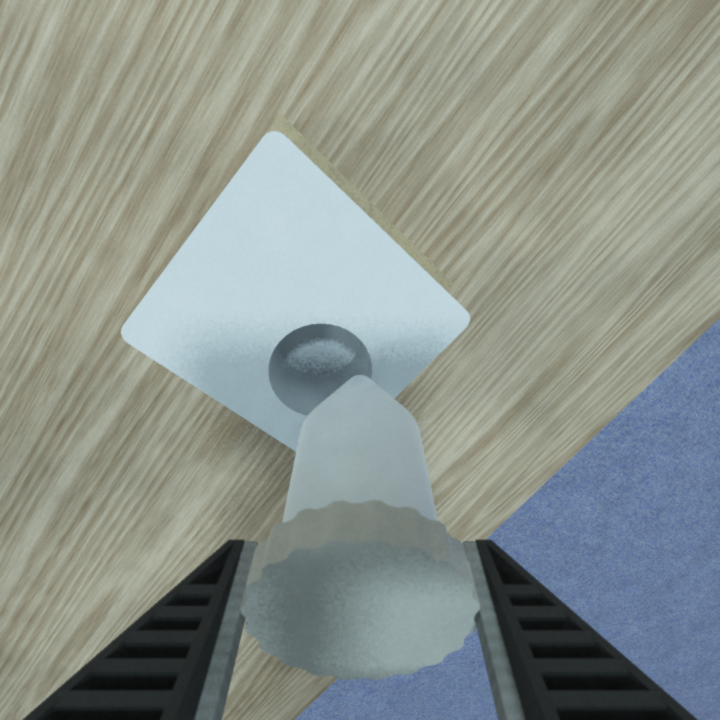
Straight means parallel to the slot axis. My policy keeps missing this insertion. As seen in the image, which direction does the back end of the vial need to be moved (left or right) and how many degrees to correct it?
Right, 7 degrees
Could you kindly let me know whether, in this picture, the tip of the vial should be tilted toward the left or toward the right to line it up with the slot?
The tip should be tilted toward the left.
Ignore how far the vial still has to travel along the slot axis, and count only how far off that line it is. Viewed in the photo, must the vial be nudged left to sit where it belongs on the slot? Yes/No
Yes
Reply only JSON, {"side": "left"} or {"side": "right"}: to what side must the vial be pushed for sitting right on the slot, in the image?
{"side": "left"}
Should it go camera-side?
Yes.
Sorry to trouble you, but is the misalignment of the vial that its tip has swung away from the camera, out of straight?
No
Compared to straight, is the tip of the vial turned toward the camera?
Yes
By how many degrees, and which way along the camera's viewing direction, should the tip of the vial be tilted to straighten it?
4° away from the camera
